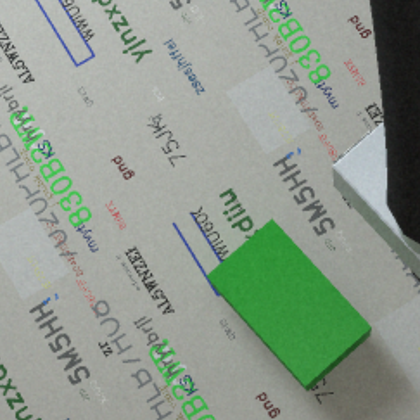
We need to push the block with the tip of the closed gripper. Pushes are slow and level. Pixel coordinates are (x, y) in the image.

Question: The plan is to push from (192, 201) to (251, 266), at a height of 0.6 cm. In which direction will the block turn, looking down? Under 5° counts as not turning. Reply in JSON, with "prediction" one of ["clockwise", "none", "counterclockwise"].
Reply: {"prediction": "none"}
